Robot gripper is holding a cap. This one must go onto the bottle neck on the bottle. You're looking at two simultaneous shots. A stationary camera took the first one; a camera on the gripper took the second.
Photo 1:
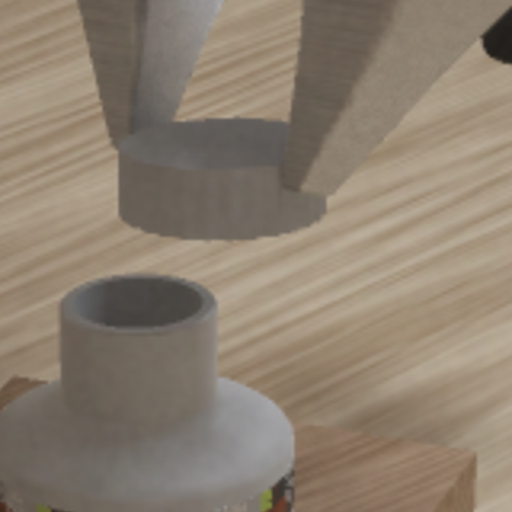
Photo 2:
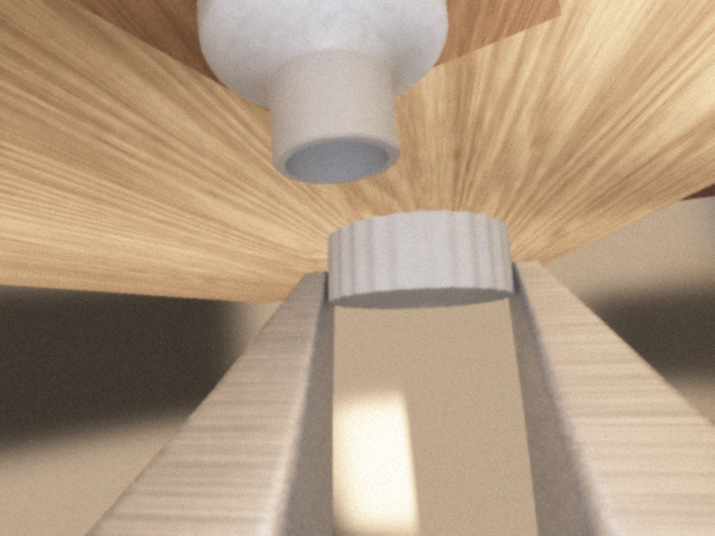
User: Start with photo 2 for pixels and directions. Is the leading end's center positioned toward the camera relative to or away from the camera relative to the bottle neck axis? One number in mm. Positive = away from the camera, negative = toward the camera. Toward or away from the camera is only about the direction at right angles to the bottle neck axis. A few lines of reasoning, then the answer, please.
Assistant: Photo 2: leading end at [415, 238], bottle neck at [337, 163]
Photo 1: leading end at [221, 211], bottle neck at [137, 302]
Let g be the gap along the axis, d the offset away from photo 2's camera, and s the offset to the right in photo 2
s ≈ 15.6 mm
In photo 2 it looks 16.8 mm out along the axis: 0.93 g + 0.37 d - 0.03 s = 16.8
In photo 1 it looks 15.4 mm across the axis (right is positive): -0.76 d + 0.65 s = 15.4
Solving: g = 21.3 mm, d = -6.9 mm
Final answer: -6.9
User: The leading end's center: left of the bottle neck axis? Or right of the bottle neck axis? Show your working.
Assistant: Leading end at [415, 238], bottle neck at [337, 163]
Gap along the axis ≈ 21.3 mm
Pushed straight on, it lands at [404, 143]
Its miss has a component of 68.7 px right
Scale that way ≈ 4.39 px/mm
Offset = 68.7 / 4.39 = 15.6 mm
Final answer: right
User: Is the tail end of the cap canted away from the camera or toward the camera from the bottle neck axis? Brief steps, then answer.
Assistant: If it were straight, the cap would be seen about 79° from end-on
It's seen about 75° from end-on
Its tail end leans 79 - 75 = 4° toward the camera, so its leading end points away from the camera
Final answer: toward
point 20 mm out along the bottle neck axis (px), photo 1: [136, 206]
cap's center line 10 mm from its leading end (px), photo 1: [222, 159]
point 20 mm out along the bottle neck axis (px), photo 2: [345, 246]
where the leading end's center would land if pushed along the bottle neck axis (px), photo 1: [221, 316]
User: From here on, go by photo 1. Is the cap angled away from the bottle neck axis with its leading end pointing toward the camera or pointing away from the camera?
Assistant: toward
